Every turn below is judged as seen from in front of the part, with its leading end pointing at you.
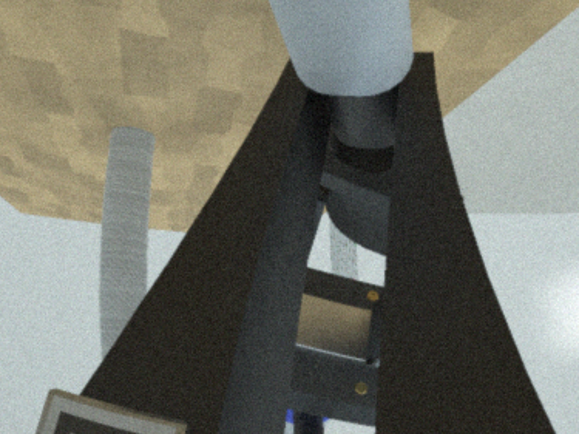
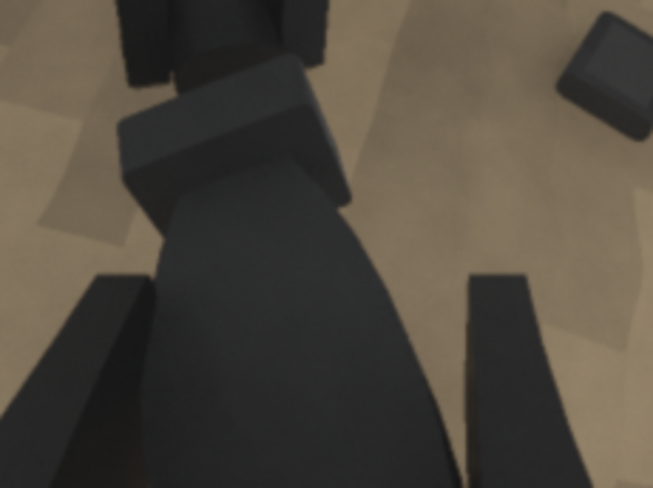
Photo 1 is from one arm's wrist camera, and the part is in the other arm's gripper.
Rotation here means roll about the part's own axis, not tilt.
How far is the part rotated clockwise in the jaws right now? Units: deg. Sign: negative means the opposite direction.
12
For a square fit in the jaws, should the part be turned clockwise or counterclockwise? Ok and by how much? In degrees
counterclockwise, 12°
